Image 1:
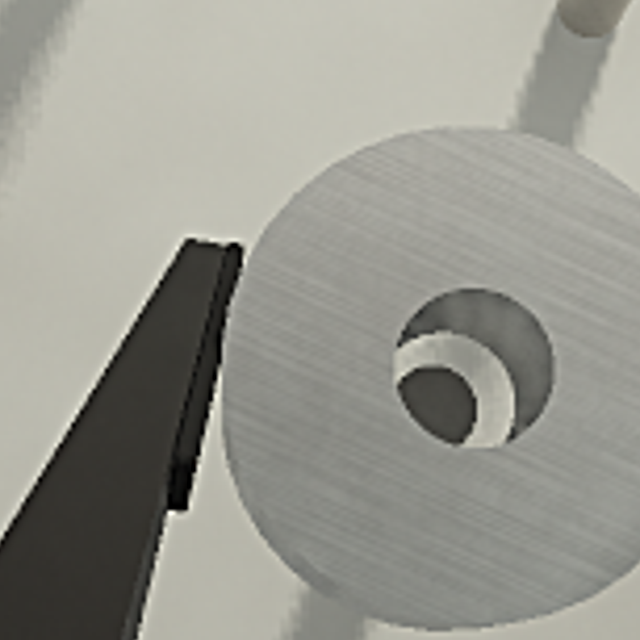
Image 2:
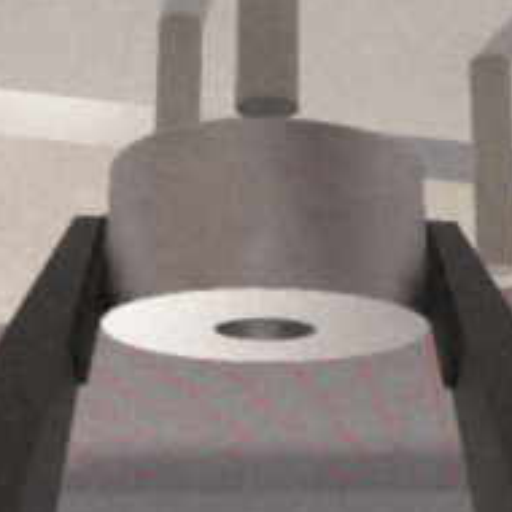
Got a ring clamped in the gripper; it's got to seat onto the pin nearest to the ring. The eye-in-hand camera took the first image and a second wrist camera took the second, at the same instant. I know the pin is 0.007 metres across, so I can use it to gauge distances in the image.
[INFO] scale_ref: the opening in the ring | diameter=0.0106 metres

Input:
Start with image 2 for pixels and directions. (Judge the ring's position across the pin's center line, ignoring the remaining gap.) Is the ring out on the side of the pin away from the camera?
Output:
No
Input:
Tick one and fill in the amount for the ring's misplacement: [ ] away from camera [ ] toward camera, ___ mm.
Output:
Toward camera, 0.7 mm
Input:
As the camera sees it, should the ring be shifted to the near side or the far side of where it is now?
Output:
the far side
